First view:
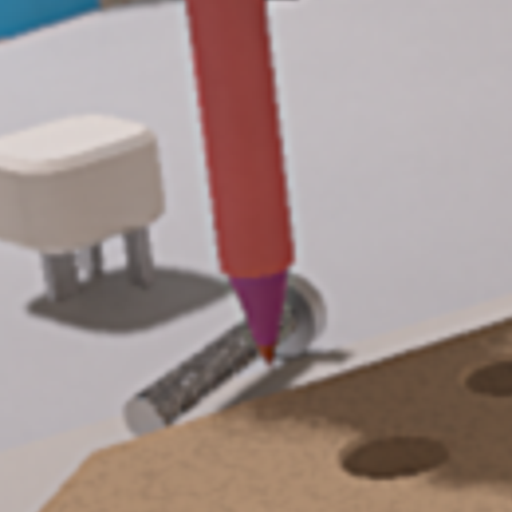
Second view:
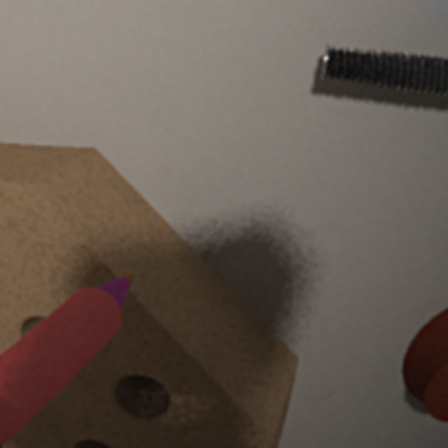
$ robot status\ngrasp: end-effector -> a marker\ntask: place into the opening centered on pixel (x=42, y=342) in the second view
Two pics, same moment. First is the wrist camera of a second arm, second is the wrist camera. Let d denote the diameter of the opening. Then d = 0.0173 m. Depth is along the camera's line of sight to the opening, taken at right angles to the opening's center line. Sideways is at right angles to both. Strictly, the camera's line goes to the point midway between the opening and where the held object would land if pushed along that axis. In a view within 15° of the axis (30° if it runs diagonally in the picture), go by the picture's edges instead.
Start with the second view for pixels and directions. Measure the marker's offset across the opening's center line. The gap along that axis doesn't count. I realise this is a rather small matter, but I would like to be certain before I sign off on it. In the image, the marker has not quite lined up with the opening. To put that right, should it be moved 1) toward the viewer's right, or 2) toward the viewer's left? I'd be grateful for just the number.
2
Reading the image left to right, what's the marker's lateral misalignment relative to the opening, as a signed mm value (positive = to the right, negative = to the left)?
+4 mm
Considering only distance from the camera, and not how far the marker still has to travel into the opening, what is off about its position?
It is too close to the camera
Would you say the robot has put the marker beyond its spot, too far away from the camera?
No
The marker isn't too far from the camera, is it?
No, it isn't.
